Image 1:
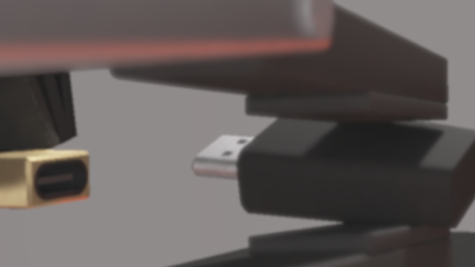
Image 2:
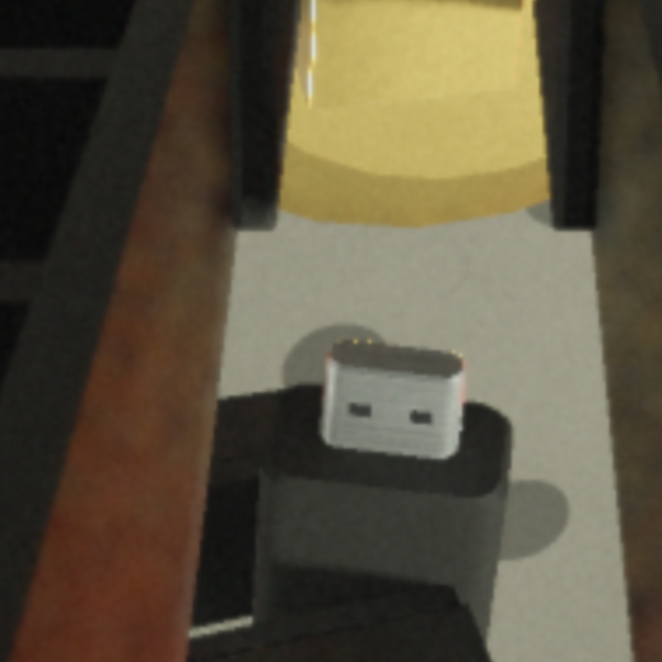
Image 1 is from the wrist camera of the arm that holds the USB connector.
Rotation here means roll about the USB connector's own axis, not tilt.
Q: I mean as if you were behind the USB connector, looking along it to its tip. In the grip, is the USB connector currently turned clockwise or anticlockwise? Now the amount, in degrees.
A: 23 deg anticlockwise

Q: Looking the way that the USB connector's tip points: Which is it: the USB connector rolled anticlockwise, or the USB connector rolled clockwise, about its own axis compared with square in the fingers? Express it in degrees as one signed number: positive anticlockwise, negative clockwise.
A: +23

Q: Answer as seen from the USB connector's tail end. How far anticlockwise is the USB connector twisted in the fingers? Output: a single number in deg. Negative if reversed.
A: +23

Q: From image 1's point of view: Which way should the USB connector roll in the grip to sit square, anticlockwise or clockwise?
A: Clockwise
